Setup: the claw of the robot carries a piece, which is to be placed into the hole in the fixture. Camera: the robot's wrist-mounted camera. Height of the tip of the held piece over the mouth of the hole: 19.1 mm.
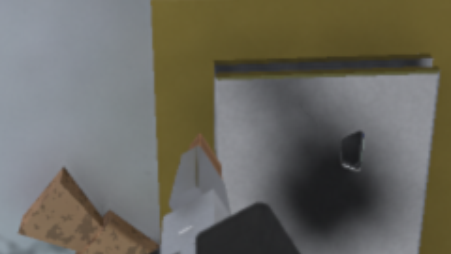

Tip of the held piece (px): (203,153)
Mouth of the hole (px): (351,151)
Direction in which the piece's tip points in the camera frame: [0.04, -0.53, 0.85]
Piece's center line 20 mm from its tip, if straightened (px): (206,222)
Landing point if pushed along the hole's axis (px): (201,101)

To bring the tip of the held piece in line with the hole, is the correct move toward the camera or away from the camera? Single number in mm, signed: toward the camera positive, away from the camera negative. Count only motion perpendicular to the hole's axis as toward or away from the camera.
-13.6

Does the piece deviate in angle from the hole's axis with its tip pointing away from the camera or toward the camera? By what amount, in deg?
Away, 1 deg

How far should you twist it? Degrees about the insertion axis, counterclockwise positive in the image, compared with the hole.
-30

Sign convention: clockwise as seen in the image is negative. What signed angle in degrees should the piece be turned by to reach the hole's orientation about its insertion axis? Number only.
-30
